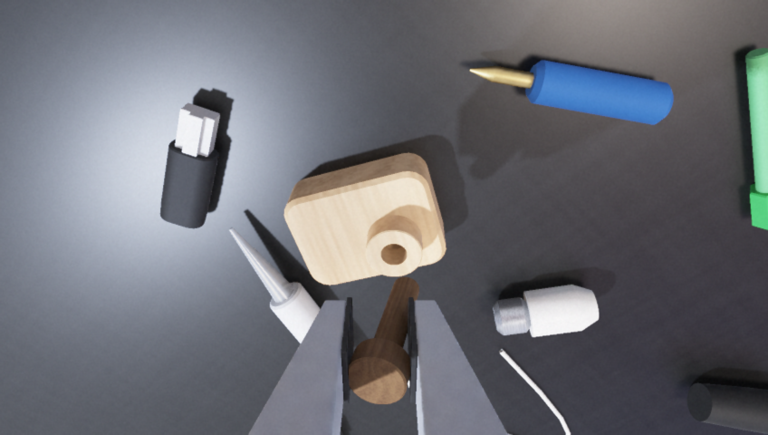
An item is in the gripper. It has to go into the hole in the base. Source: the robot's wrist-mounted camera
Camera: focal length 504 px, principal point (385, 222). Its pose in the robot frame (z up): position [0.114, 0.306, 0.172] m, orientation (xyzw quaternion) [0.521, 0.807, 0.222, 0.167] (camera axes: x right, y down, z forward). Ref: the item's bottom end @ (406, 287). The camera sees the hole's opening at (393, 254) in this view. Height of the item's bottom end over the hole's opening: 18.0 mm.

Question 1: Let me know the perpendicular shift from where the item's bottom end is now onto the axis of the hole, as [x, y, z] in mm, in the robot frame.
[1.6, -4.1, 0.0]
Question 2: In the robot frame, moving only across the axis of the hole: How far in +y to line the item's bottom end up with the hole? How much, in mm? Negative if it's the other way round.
-4.1
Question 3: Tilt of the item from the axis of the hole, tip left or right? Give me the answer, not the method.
Right
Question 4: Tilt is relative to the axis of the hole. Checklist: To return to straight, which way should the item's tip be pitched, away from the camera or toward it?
The tip should be pitched 4° toward the camera.
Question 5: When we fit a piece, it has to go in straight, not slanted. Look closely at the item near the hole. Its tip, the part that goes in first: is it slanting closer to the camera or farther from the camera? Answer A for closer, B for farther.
B
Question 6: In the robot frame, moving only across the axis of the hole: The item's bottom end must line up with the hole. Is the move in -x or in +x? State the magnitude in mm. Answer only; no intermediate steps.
+x, 1.6 mm
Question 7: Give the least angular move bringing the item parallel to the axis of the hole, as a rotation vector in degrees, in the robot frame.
[-11, 0, 0]
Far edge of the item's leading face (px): (405, 298)
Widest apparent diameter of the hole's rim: 27 px
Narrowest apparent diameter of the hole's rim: 22 px
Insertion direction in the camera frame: [0.04, -0.53, 0.85]
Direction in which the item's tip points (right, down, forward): [0.22, -0.46, 0.86]
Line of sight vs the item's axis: 37 degrees
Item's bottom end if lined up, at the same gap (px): (392, 287)
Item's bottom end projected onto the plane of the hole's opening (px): (406, 255)
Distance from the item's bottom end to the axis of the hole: 4.4 mm
